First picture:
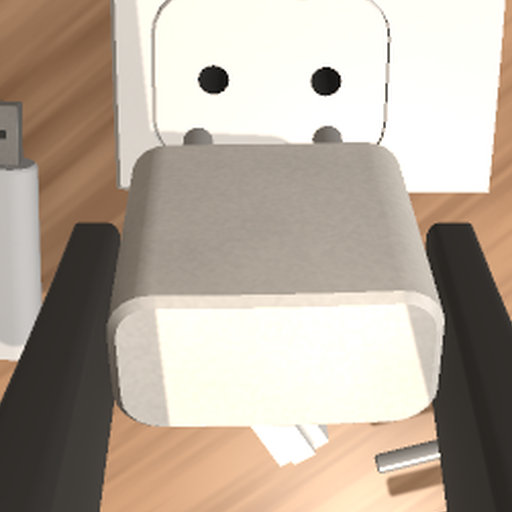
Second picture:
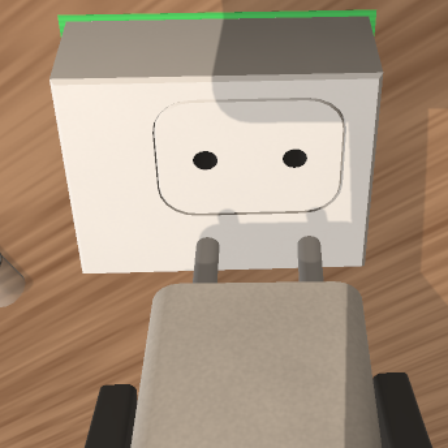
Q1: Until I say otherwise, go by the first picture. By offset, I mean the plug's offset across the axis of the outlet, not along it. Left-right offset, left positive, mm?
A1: 1.0 mm

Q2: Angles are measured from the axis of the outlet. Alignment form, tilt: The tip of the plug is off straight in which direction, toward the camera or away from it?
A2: The tip is off straight by 4° toward the camera.

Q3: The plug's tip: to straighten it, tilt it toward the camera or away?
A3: Away, by 4°.

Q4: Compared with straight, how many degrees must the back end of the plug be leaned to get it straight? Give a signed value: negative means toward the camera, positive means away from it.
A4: -4°

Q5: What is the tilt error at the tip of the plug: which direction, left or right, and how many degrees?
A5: Left, 2°

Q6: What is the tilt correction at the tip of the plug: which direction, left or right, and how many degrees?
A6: Right, 2°

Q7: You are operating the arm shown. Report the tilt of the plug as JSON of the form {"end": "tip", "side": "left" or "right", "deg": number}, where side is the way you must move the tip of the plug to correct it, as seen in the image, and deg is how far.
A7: {"end": "tip", "side": "right", "deg": 2}
